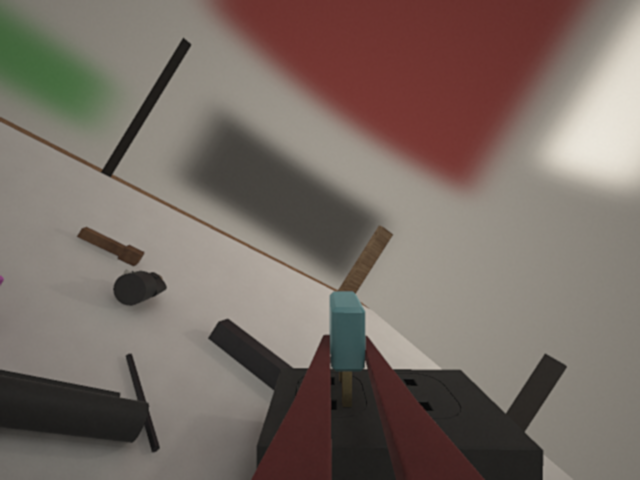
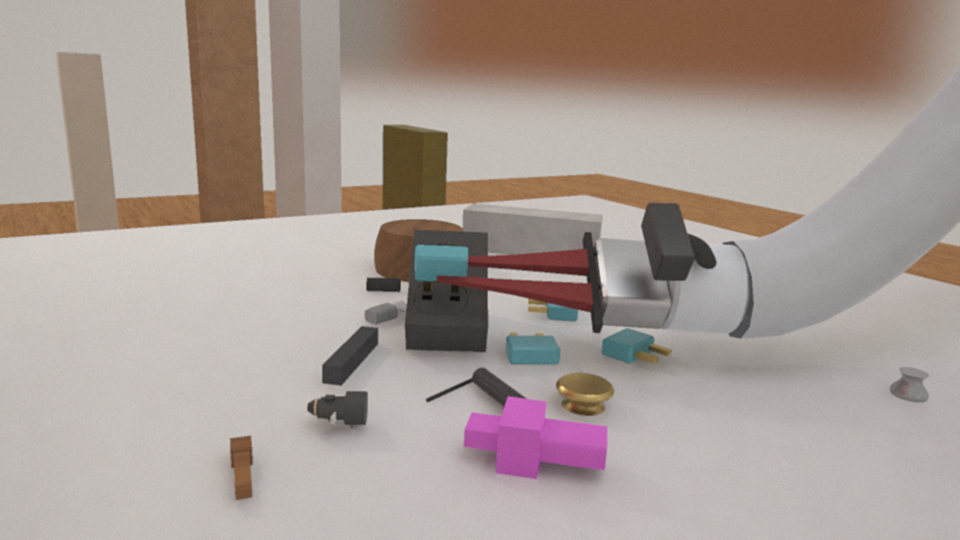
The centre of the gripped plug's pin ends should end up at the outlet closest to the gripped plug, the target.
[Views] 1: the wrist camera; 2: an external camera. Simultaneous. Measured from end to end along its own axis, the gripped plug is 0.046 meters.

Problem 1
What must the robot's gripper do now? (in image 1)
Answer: Move the gripped plug 7.2 mm left and 0.6 mm toward the camera. Then guide it straight in.
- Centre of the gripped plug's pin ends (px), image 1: (344, 391)
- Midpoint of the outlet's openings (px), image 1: (330, 391)
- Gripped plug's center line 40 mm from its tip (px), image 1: (345, 309)
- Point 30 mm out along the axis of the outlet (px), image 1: (330, 330)
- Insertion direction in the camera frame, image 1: [-0.01, 1.00, 0.01]
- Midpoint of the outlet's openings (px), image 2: (440, 297)
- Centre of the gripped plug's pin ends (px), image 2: (441, 290)
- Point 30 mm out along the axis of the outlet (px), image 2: (441, 272)
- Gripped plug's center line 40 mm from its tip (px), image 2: (441, 256)
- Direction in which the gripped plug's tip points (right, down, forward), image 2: [-0.05, 0.67, 0.74]
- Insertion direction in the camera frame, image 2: [-0.05, 0.67, 0.74]
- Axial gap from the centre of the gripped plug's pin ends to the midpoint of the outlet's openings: 0.2 mm
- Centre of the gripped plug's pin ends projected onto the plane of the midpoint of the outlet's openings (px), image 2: (441, 290)
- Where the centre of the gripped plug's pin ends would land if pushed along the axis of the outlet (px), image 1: (344, 391)
